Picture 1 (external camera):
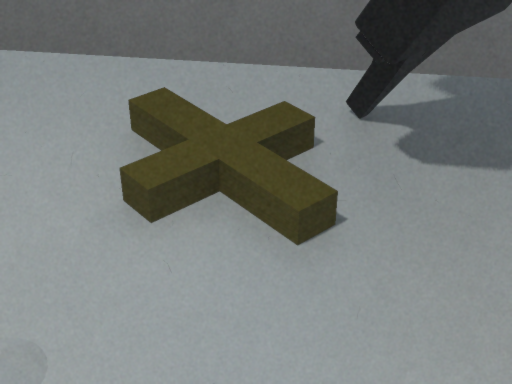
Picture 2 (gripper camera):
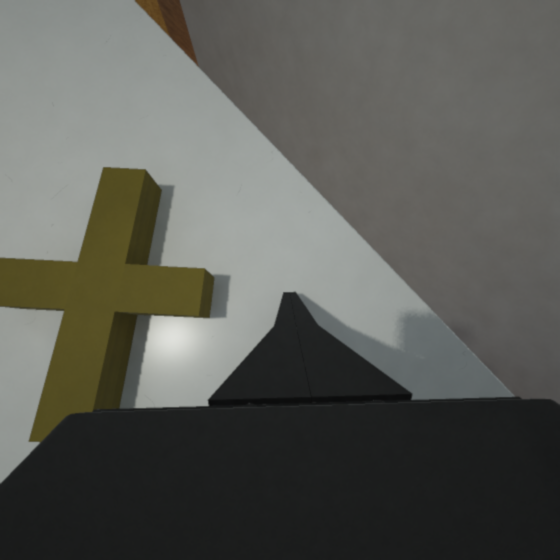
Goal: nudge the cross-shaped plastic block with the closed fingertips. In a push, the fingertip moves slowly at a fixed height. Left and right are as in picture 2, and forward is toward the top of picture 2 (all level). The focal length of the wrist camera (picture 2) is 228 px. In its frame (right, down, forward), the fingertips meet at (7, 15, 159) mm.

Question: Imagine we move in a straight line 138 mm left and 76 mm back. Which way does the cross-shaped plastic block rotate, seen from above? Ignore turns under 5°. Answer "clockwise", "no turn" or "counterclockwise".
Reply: clockwise

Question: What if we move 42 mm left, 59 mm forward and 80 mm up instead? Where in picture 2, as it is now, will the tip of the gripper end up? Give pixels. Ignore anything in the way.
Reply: (198, 133)
